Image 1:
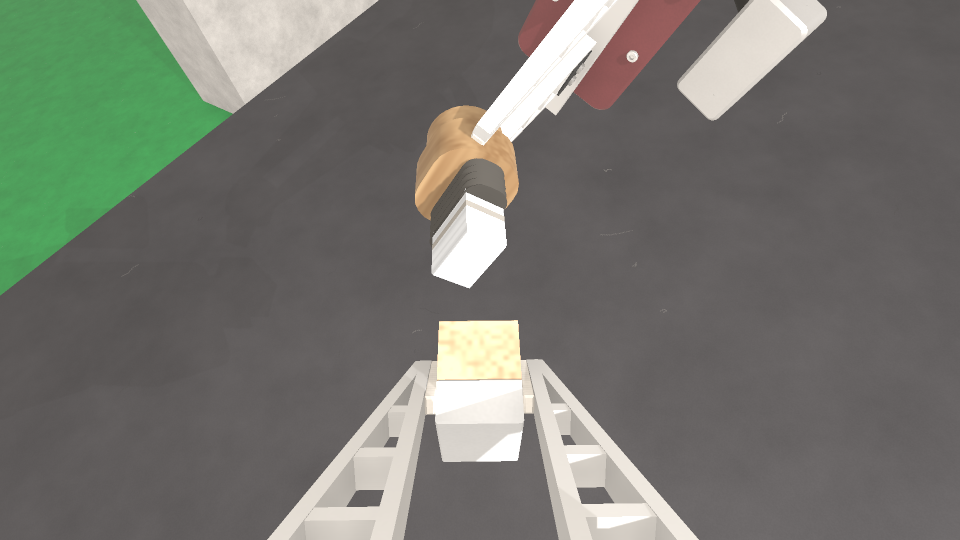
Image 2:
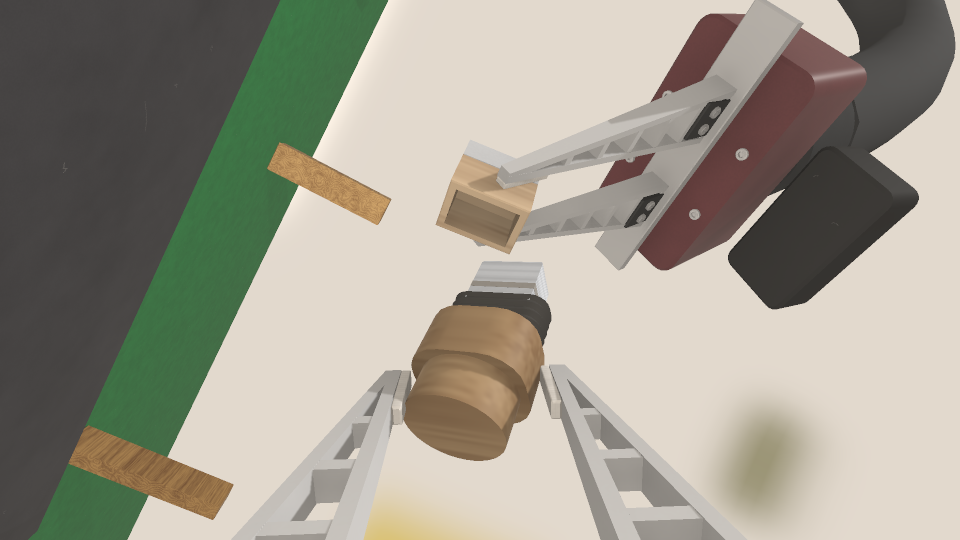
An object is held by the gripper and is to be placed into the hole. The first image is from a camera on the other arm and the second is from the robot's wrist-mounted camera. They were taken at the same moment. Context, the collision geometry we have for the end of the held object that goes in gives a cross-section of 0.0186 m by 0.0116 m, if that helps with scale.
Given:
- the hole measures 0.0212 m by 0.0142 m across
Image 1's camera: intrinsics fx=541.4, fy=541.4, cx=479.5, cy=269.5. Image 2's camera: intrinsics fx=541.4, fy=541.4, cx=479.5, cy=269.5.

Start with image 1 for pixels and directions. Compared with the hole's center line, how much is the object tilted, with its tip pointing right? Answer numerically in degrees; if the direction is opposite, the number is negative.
1

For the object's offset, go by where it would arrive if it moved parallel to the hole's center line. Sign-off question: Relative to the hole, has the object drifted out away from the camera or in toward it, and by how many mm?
In toward the camera, 15.7 mm

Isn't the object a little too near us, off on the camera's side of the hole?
Yes

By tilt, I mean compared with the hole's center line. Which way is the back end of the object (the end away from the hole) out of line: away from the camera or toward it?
Away from the camera

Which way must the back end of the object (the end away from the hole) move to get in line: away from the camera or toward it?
Toward it

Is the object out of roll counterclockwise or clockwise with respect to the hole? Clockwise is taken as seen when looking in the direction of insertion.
Counterclockwise

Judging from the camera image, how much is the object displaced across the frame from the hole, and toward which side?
2.6 mm toward the left

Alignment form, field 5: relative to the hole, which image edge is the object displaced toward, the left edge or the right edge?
Left edge

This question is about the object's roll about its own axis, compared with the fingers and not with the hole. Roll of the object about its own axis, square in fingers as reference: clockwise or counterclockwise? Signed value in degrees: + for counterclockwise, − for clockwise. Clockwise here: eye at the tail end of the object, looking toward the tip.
13
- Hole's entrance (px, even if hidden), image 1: (478, 346)
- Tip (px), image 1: (468, 262)
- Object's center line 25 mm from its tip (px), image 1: (466, 198)
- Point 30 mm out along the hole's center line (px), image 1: (477, 256)
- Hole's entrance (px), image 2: (481, 219)
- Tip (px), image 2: (516, 275)
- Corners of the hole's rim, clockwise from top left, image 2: (456, 189), (520, 215), (504, 247), (444, 222)
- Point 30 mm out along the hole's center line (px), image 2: (457, 283)
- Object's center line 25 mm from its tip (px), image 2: (491, 336)
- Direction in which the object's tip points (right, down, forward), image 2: [0.31, -0.63, 0.71]
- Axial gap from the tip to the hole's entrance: 15.7 mm
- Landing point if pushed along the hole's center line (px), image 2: (524, 243)
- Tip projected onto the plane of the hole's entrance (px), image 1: (468, 313)
